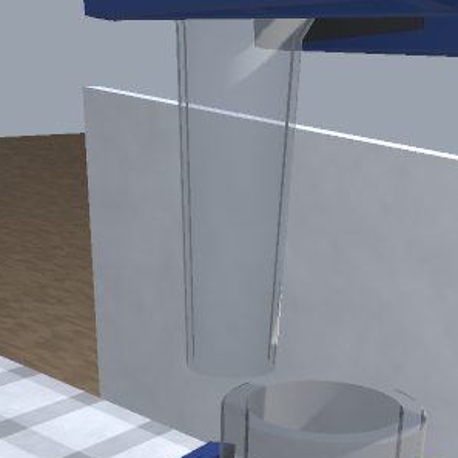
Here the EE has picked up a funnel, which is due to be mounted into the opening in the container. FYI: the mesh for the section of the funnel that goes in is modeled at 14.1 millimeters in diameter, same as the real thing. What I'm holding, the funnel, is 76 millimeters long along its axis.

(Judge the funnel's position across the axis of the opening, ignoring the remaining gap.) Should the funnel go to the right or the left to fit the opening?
It should go to the right.
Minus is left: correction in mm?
12.6 mm
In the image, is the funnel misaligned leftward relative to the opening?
Yes
